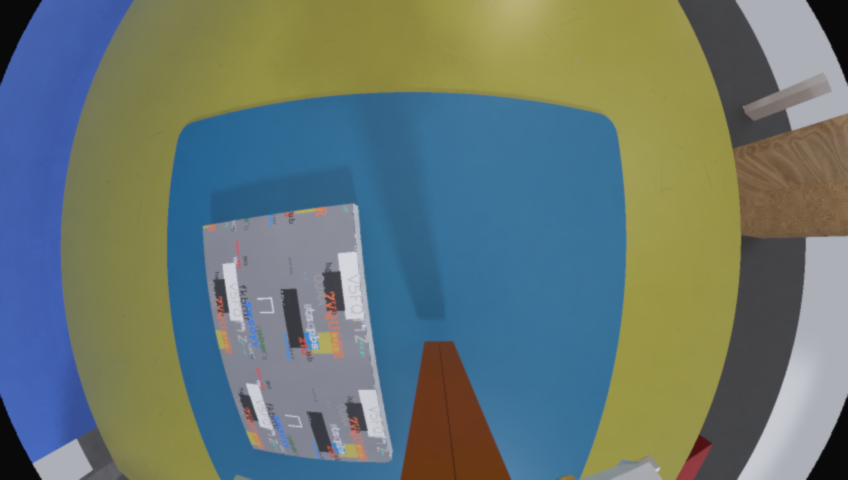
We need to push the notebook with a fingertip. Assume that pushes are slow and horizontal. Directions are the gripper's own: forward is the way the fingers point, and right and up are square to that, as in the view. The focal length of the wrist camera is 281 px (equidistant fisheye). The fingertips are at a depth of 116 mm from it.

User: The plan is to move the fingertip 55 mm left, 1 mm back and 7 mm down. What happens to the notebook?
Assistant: It slides along with almost no turn.

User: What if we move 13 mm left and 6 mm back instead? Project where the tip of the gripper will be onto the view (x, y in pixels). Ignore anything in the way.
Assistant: [408, 352]
